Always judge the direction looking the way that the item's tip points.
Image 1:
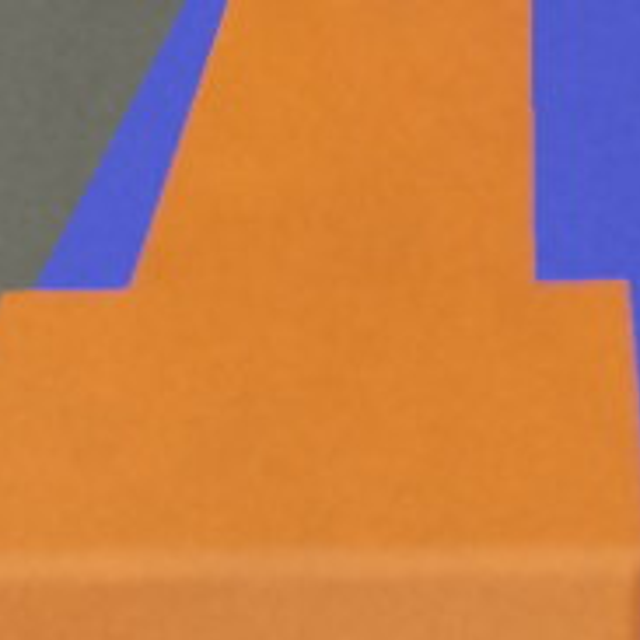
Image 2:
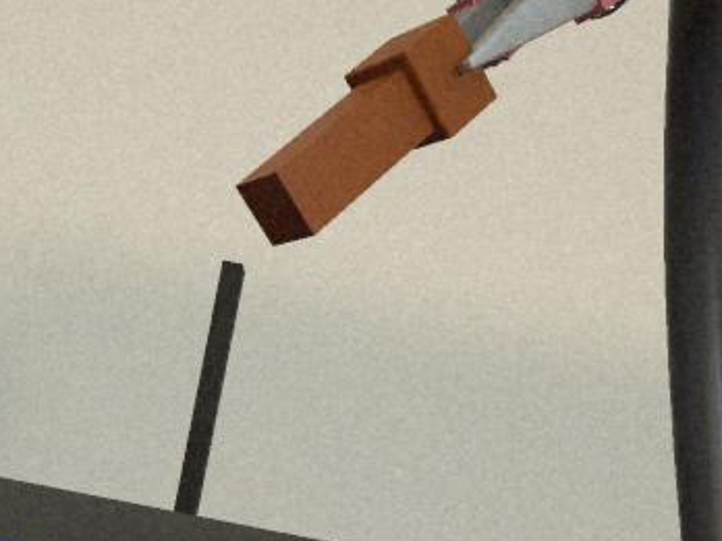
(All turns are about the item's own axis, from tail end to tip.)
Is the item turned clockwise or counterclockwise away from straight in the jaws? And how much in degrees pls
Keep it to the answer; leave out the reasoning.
3.2° counterclockwise

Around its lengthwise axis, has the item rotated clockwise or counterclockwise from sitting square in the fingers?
Counterclockwise

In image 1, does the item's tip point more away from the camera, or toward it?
Away
